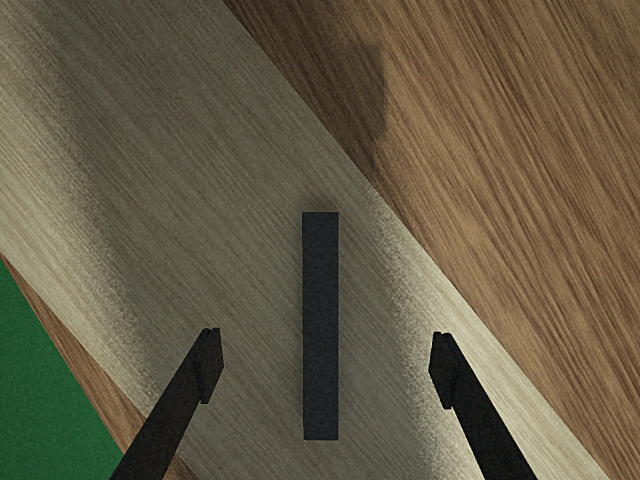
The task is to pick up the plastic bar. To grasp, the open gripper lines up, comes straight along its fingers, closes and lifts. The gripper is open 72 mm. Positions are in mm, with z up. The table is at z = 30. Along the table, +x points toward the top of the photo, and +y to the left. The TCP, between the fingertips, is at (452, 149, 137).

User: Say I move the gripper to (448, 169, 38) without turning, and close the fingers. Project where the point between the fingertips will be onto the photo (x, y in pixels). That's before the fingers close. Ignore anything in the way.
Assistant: (295, 294)

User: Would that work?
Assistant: Yes.

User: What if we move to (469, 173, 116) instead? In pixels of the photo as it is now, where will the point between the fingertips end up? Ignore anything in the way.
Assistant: (266, 287)

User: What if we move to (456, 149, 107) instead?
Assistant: (326, 314)
